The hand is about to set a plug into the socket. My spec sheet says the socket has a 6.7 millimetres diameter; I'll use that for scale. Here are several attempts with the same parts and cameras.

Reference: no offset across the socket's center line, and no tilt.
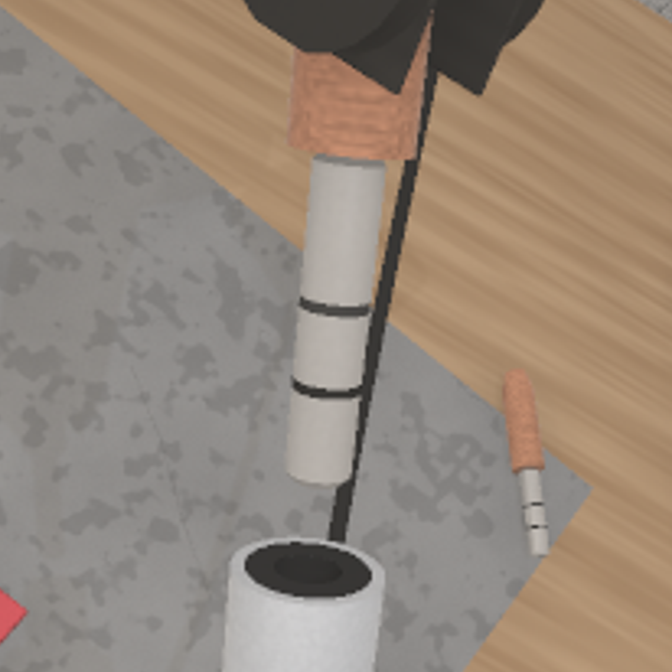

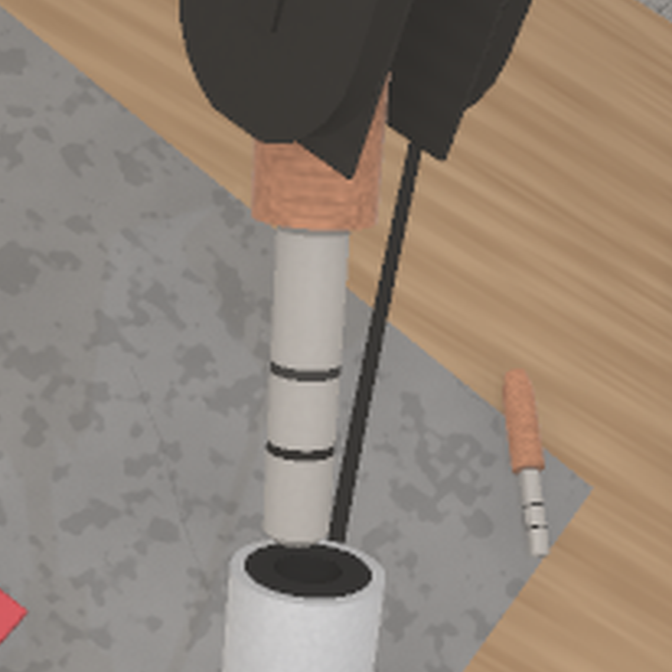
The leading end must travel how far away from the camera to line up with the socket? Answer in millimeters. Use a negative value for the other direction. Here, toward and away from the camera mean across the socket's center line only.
+0.7
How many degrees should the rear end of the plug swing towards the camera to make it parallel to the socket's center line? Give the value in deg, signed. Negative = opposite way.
0
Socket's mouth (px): [308, 569]
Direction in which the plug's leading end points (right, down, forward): [-0.06, 0.90, 0.43]
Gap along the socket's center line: 3.5 mm

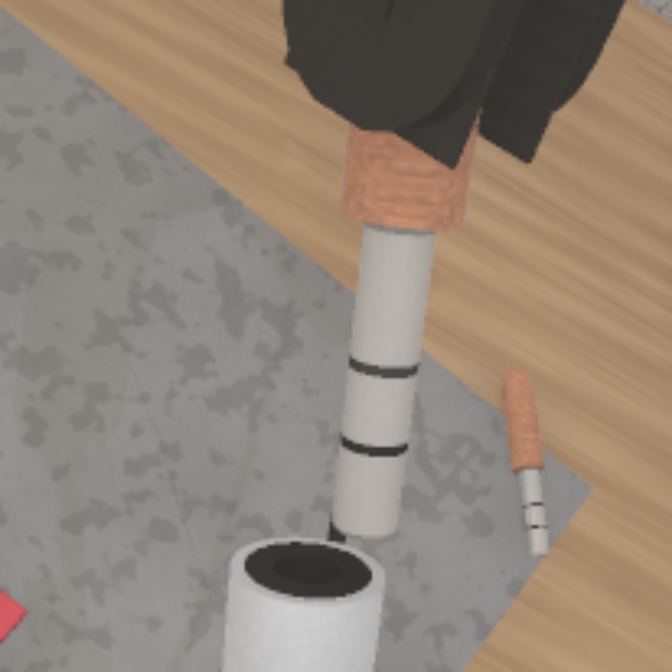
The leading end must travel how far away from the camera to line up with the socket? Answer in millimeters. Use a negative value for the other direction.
-1.0
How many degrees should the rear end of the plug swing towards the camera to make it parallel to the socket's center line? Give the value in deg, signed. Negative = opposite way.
0
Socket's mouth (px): [308, 569]
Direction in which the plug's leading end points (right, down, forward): [-0.10, 0.90, 0.43]
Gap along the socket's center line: 4.2 mm

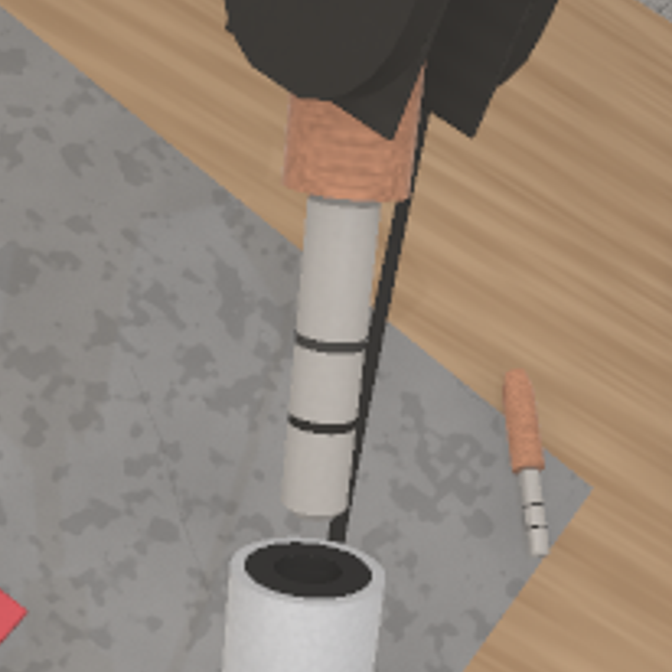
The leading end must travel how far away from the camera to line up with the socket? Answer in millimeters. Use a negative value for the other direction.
-0.1
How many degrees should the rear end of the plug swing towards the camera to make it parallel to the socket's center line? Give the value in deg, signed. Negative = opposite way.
0
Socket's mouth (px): [308, 569]
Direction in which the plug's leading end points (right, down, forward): [-0.10, 0.90, 0.43]
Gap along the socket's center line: 6.1 mm

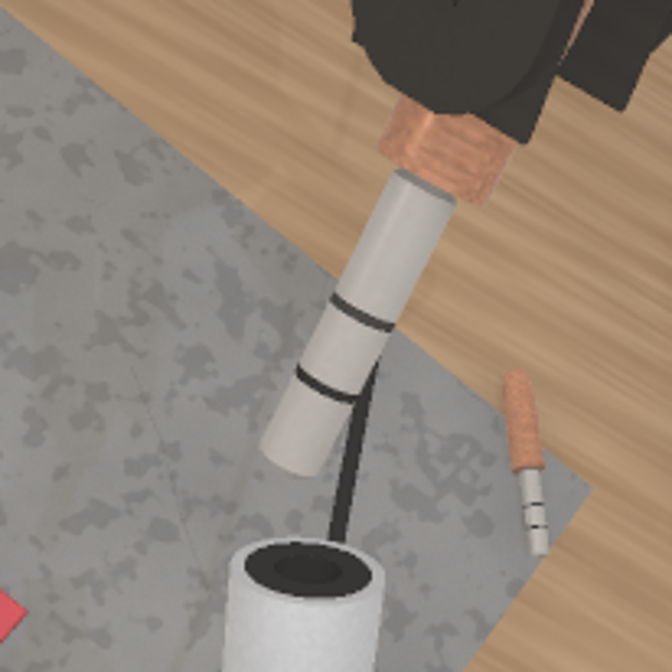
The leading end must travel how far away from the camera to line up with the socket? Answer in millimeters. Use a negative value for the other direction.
-2.8
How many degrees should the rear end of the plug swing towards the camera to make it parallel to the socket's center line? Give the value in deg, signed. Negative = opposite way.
+1
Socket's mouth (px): [308, 569]
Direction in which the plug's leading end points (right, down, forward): [-0.44, 0.81, 0.39]
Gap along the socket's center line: 9.4 mm

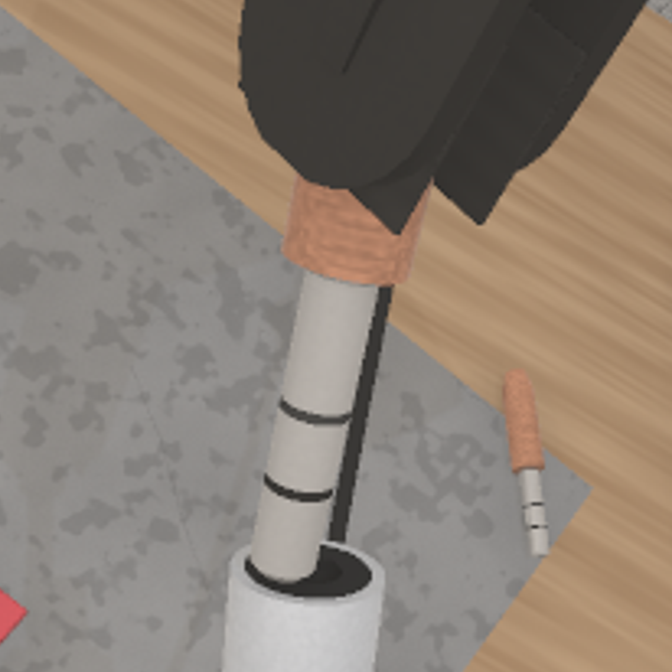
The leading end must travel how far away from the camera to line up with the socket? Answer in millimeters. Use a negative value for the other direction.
+3.6
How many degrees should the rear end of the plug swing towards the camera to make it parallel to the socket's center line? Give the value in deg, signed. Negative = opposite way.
-4
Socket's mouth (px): [308, 569]
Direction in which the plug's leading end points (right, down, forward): [-0.20, 0.85, 0.49]
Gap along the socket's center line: 1.4 mm

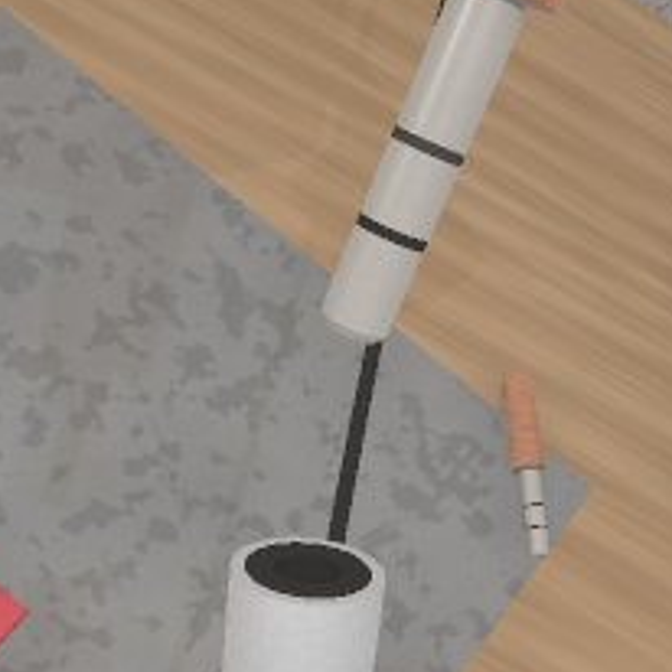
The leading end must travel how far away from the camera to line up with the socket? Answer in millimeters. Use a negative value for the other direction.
+1.2
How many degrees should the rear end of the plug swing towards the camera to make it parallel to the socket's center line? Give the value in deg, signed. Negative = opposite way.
+2
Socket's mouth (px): [308, 569]
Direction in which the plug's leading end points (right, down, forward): [-0.38, 0.85, 0.38]
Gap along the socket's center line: 24.1 mm

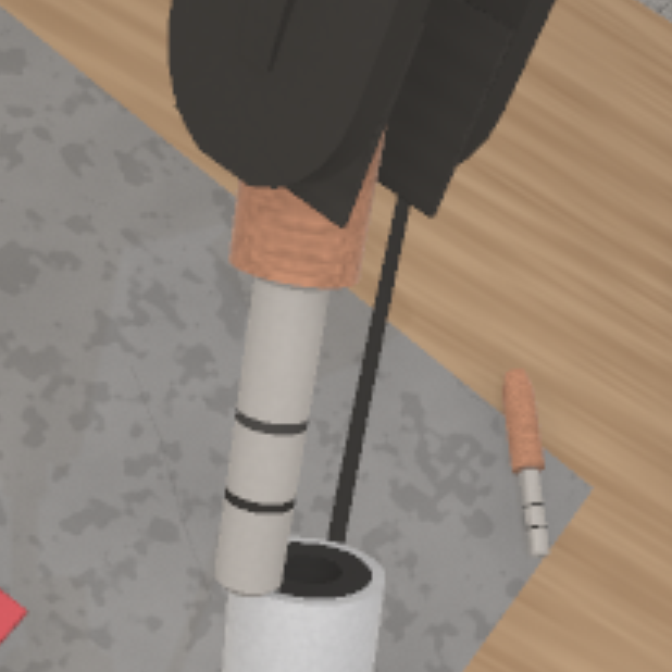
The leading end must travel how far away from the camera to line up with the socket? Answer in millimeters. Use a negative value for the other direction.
+5.6
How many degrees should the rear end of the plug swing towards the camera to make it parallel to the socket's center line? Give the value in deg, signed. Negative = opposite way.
-1
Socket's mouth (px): [308, 569]
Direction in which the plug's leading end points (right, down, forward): [-0.16, 0.88, 0.45]
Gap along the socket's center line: 0.3 mm
